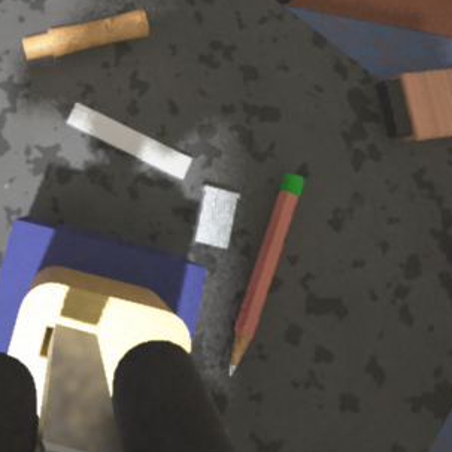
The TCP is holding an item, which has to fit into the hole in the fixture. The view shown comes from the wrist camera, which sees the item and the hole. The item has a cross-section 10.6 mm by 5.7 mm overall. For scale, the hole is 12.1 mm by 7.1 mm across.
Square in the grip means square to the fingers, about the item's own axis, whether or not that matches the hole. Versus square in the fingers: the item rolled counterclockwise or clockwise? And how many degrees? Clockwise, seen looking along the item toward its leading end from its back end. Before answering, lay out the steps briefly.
Across its leading end, its midline runs from (54, 334) to (91, 344)
Square in the fingers, that would run from (53, 341) to (92, 338)
So it's rolled about 18° clockwise
Answer: clockwise, 18°
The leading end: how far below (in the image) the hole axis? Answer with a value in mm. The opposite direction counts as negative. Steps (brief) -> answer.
Leading end at (73, 339), hole at (65, 346)
Gap along the axis ≈ 9.6 mm
Pushed straight in, it lands at (72, 329)
Its miss has a component of 16.9 px up in the image
Scale that way ≈ 4.1 px/mm
Offset = 16.9 / 4.1 = 4.1 mm
Answer: -4.1
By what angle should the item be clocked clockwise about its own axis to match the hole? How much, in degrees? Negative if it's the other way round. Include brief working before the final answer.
Across its leading end, its midline runs from (54, 334) to (91, 344)
Matched to the hole, that would run from (54, 334) to (92, 344)
So it's rolled about 1° clockwise
Answer: -1
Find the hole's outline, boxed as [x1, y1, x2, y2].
[39, 326, 91, 366]
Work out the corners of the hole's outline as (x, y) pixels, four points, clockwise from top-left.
(47, 326), (91, 337), (84, 366), (39, 355)
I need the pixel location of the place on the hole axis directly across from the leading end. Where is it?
(65, 358)
